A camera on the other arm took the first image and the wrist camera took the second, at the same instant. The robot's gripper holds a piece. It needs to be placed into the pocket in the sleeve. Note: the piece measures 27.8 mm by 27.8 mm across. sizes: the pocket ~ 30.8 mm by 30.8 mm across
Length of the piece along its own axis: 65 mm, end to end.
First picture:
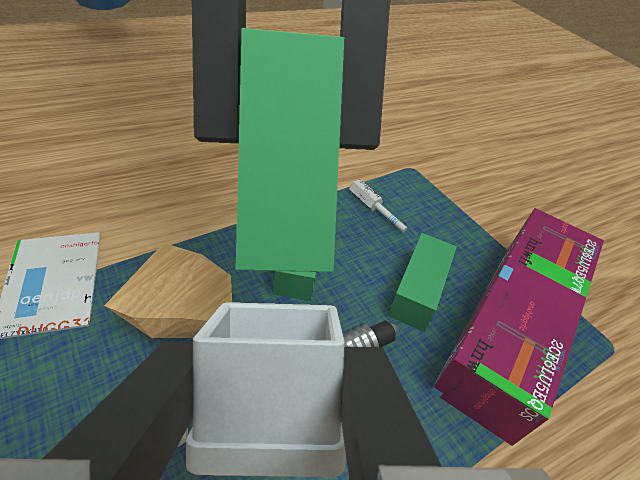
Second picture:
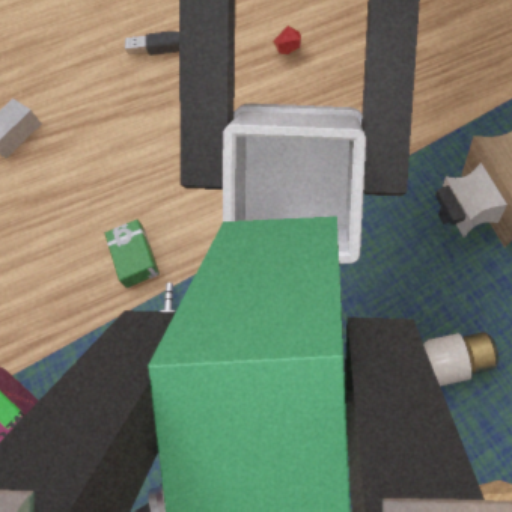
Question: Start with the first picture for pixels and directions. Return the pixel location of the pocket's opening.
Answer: (274, 319)
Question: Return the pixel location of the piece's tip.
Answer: (283, 263)
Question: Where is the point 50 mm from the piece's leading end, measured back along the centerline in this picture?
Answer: (289, 102)
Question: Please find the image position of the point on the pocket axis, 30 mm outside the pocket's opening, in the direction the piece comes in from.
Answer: (277, 213)
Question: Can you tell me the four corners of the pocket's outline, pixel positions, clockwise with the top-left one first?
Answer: (230, 304), (326, 307), (331, 339), (206, 336)
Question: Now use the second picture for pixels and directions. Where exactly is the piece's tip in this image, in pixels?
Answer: (283, 272)
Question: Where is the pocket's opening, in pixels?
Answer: (293, 196)
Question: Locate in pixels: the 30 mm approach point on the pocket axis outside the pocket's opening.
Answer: (286, 232)
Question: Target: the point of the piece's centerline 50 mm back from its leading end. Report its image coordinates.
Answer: (263, 387)
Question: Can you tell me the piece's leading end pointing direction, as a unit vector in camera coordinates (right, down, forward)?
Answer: [-0.03, -0.21, 0.98]
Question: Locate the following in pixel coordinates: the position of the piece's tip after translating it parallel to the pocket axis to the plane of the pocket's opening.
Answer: (286, 252)
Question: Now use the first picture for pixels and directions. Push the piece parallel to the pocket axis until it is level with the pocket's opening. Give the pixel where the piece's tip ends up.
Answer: (282, 305)
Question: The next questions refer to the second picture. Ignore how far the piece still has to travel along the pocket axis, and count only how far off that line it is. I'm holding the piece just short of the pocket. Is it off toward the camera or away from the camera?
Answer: It's off away from the camera.
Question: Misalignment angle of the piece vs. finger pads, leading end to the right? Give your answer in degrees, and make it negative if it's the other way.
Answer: -0.1
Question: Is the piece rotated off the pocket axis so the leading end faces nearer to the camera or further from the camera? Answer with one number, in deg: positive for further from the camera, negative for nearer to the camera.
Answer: -0.6
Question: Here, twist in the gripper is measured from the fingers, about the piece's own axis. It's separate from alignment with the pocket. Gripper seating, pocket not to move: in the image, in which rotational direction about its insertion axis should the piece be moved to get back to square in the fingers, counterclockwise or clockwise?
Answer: Clockwise
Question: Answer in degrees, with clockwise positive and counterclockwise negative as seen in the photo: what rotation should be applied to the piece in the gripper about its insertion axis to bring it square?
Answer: +5.1°
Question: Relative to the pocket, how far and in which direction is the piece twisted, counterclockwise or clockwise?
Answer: It's twisted 5.1° counterclockwise.
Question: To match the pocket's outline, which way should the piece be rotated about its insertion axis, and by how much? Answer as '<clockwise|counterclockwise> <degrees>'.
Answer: clockwise 5.1
